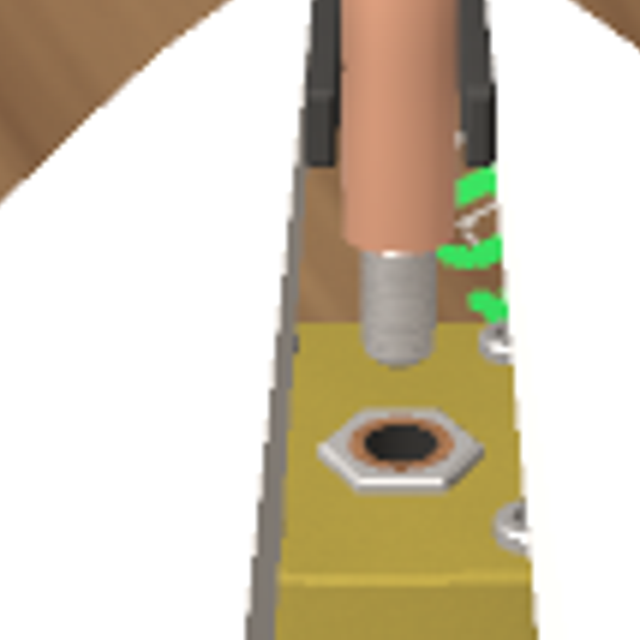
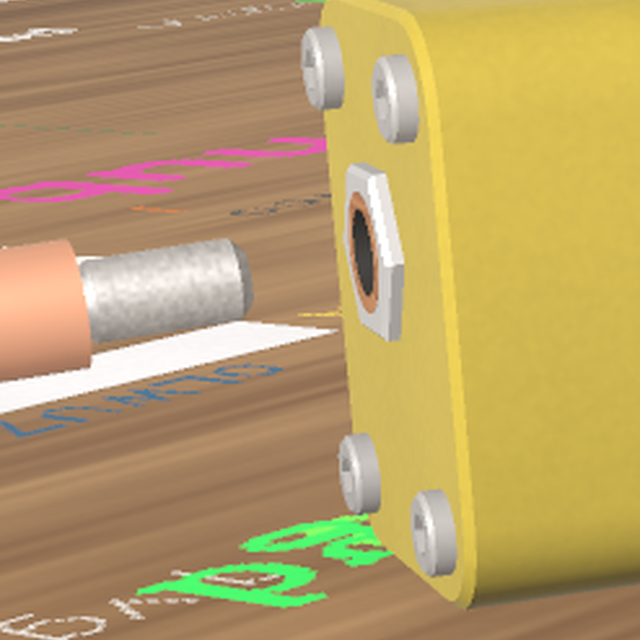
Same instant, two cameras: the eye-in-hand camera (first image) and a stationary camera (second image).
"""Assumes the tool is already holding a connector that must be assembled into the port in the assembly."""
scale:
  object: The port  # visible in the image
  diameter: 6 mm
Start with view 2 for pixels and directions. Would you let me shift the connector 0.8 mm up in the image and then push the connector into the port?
No. Tilt the connector's tail end 3° up in the image, pivoting on its tip. Then make that move, and slide it straight in.
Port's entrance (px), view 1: (401, 443)
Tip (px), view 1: (399, 356)
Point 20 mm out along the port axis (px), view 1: (399, 227)
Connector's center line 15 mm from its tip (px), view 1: (399, 185)
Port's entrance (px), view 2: (363, 252)
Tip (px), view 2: (246, 277)
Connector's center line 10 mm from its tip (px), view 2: (93, 301)
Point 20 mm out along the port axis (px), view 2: (58, 286)
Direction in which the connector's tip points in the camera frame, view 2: [0.91, -0.17, 0.39]
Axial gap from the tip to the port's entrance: 7.9 mm
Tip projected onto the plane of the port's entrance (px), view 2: (365, 264)
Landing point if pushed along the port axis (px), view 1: (399, 438)
